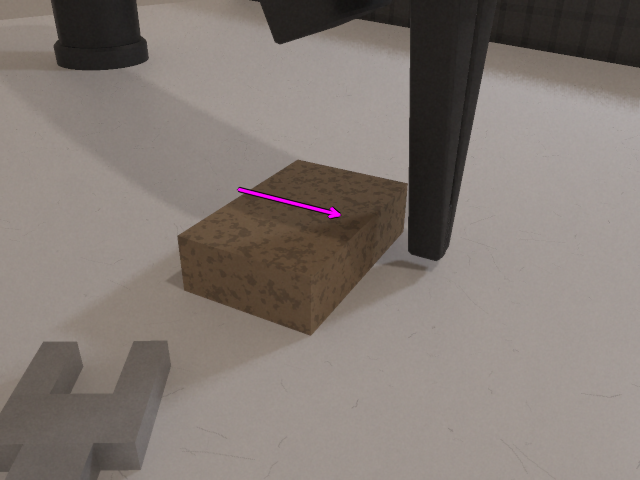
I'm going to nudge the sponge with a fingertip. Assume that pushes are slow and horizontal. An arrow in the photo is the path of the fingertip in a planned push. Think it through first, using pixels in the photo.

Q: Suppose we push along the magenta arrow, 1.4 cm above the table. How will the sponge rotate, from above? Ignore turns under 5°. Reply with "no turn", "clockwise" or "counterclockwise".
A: Center of mass: (303, 233)
Path: (239, 189) to (338, 214)
Looking along the push, its line passes 2.1 cm left of the center of mass.
Pushing on the left turns it clockwise.
Answer: clockwise
